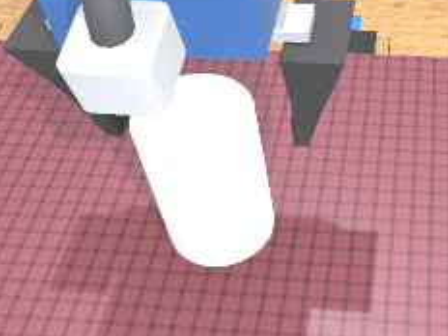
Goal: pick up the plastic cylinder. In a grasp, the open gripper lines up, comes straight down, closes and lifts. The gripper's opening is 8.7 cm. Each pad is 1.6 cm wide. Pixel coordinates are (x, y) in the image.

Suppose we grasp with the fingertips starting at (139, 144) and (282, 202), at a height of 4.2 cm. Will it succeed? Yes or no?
Yes
